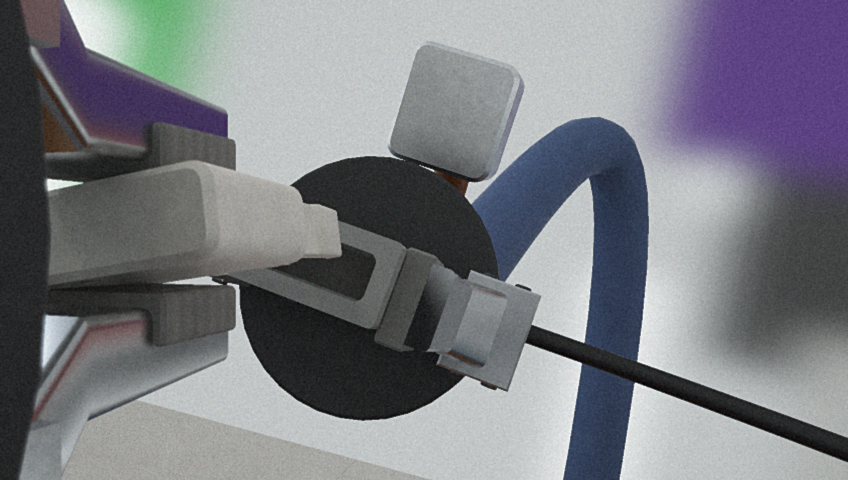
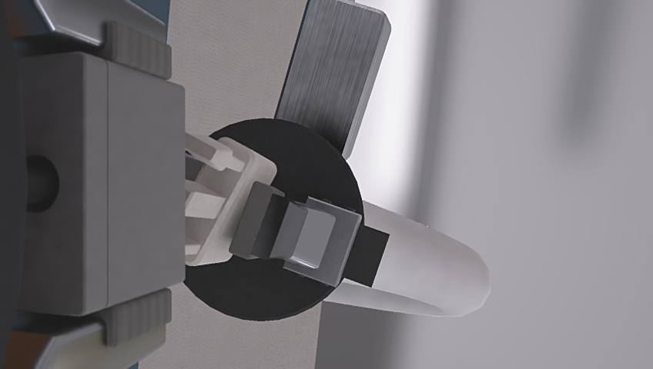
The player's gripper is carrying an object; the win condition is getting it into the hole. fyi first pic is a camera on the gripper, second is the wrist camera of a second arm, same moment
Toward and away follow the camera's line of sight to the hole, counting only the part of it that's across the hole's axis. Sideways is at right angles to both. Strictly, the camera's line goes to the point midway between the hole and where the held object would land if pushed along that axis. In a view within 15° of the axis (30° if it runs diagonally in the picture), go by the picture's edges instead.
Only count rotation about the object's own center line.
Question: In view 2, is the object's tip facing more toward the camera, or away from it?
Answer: toward
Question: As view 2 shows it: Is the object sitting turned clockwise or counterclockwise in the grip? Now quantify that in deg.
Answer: clockwise, 8.8°
